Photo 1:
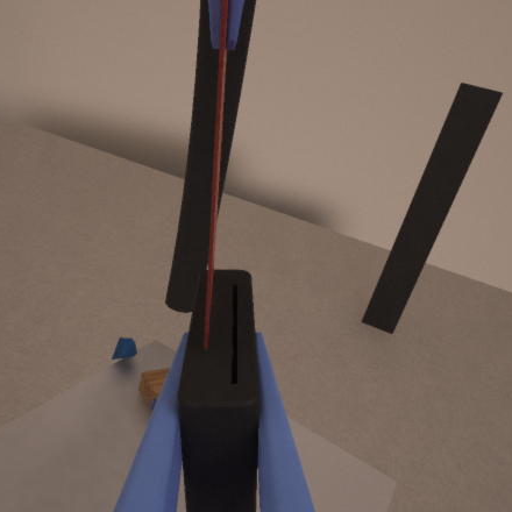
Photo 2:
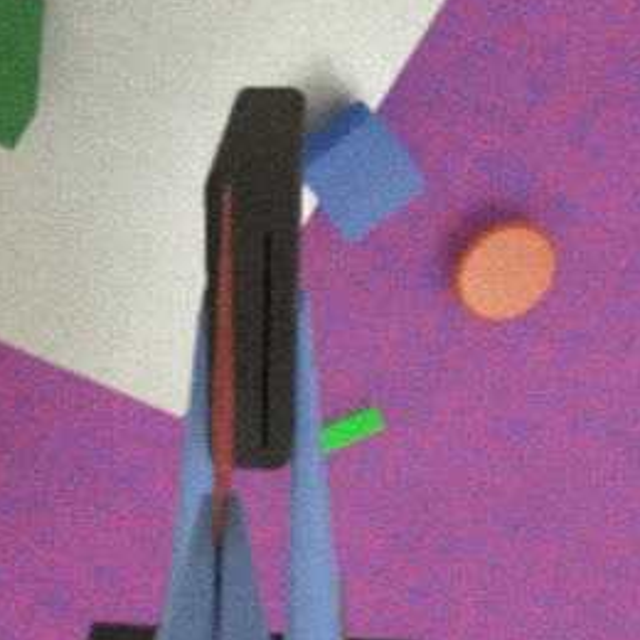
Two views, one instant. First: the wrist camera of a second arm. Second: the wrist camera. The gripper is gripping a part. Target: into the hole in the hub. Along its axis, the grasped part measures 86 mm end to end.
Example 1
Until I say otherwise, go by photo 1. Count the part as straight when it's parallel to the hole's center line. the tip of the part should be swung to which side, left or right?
right

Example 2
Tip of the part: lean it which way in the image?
Right

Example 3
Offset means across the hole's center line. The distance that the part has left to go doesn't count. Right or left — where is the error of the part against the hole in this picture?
Left

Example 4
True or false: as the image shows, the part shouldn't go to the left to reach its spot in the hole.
True

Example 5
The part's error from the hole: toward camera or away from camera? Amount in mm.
Away from camera, 12 mm.

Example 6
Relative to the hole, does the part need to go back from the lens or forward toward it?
Forward toward the lens, 12 mm.
